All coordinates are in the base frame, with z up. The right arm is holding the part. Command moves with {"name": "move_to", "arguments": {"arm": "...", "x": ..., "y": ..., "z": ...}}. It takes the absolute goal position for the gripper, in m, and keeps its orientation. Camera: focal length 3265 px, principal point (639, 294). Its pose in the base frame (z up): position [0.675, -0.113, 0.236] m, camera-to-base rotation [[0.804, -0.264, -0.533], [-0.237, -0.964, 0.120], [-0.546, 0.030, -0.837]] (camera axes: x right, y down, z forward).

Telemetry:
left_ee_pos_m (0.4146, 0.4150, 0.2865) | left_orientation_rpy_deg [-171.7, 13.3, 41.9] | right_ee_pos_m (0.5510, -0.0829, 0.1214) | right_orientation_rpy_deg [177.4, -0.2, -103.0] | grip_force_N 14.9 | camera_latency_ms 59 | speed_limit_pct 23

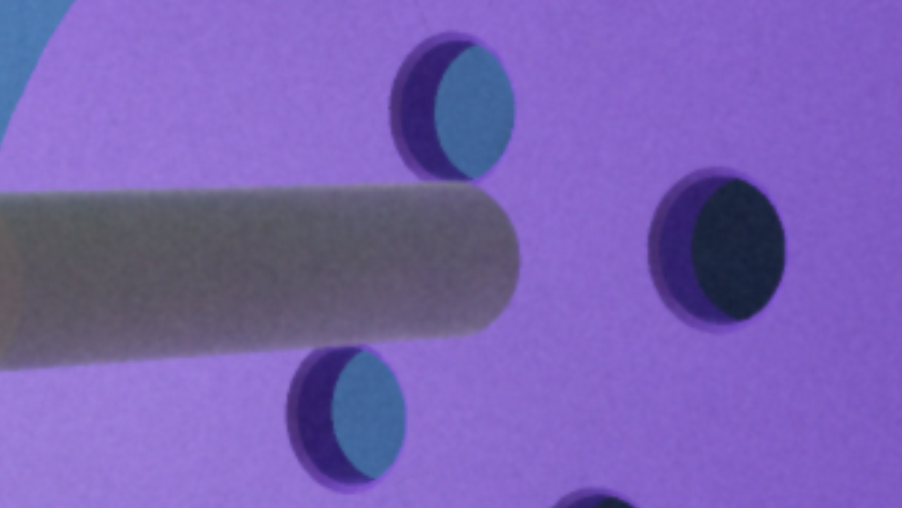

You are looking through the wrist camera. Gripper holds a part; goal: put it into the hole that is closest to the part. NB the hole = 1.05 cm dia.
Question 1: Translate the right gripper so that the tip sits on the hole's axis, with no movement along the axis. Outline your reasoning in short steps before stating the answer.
Now at (0.5510, -0.0829, 0.1214)
Move by (0.0008, -0.0002, 0.0000)
x: 0.5510 + 0.0008 = 0.5518
y: -0.0829 - 0.0002 = -0.0831
z: 0.1214 + 0.0000 = 0.1214
Final answer: {"name": "move_to", "arguments": {"arm": "right", "x": 0.5518, "y": -0.0831, "z": 0.1214}}

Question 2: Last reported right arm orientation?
[177.4, -0.2, -103.0]

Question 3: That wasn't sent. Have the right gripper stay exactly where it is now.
{"name": "move_to", "arguments": {"arm": "right", "x": 0.5510, "y": -0.0829, "z": 0.1214}}
